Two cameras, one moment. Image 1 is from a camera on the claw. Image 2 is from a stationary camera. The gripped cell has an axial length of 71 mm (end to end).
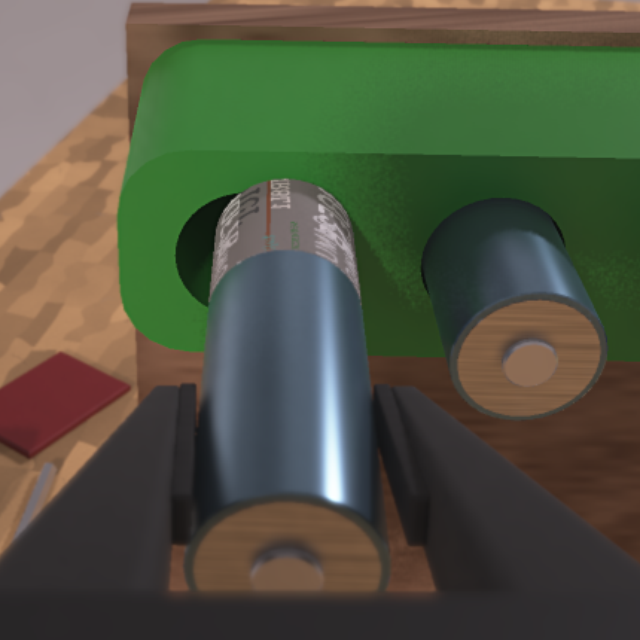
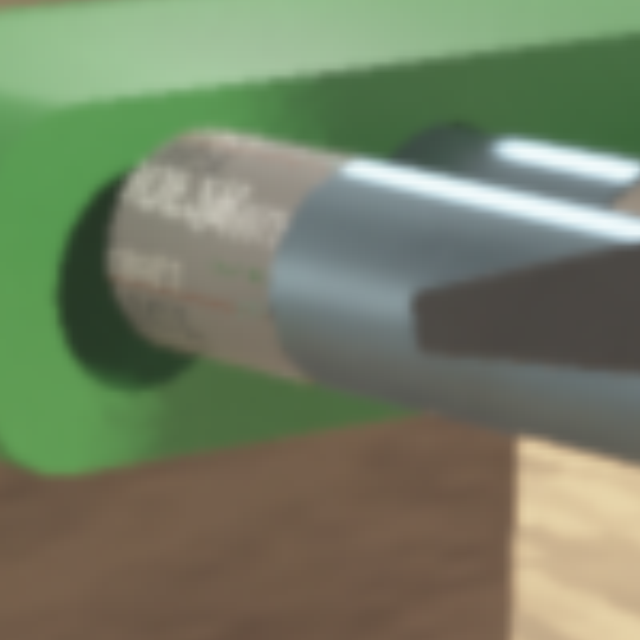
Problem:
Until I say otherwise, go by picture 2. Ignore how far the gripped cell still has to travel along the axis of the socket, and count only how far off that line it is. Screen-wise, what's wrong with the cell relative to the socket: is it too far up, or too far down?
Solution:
It's too far up on the screen.
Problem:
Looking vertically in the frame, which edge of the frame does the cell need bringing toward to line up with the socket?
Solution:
The bottom edge
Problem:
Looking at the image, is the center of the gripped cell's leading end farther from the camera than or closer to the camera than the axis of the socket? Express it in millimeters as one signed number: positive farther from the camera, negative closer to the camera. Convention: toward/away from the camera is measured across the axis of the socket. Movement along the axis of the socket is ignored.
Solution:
4
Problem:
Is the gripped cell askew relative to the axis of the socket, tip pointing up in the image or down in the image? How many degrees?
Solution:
0.4 degrees up
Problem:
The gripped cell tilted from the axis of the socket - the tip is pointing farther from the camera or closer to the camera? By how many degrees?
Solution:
1.3 degrees farther
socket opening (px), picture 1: (246,257)
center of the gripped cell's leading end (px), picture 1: (284,240)
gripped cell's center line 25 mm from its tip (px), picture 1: (284,330)
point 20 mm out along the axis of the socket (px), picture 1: (246,327)
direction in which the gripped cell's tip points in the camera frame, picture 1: [0.05, -0.55, 0.83]
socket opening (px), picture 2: (145,277)
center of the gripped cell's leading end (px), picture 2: (194,238)
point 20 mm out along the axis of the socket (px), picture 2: (298,314)
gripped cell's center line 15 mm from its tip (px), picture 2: (305,264)
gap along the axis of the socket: 0 mm
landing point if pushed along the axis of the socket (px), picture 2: (191,237)
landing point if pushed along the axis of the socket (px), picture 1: (284,239)
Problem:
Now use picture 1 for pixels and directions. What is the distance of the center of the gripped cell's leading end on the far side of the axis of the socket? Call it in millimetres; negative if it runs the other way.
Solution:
-3
